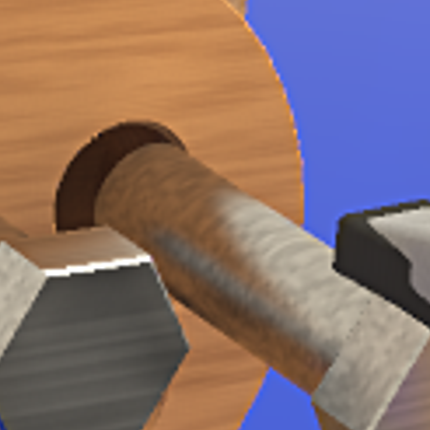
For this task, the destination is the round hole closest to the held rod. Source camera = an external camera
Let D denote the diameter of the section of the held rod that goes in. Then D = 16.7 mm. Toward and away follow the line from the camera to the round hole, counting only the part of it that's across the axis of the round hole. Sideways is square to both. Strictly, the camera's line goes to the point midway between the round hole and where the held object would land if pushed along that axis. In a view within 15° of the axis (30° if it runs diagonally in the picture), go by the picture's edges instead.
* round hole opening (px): (122, 198)
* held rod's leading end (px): (144, 200)
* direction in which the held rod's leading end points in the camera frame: [-0.52, -0.32, 0.79]
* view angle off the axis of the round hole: 41 deg
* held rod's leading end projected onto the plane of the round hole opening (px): (138, 196)
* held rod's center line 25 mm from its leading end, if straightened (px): (254, 275)
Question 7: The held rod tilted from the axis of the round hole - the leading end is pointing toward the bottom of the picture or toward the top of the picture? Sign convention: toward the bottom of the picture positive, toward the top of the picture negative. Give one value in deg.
0
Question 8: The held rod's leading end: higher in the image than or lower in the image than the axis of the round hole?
higher
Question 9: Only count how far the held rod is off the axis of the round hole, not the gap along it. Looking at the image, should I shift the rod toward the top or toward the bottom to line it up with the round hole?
Shift it toward the bottom of the image.
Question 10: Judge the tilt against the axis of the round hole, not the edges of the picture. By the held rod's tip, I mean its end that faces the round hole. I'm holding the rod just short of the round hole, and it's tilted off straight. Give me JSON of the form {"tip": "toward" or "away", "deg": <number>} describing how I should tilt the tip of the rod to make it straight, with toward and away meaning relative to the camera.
{"tip": "away", "deg": 5}
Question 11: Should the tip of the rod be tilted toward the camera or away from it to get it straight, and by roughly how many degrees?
Away from the camera, 5°
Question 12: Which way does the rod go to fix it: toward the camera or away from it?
Toward the camera, 2.1 mm.
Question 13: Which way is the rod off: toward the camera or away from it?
Away from the camera, 2.1 mm.
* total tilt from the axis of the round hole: 5 deg
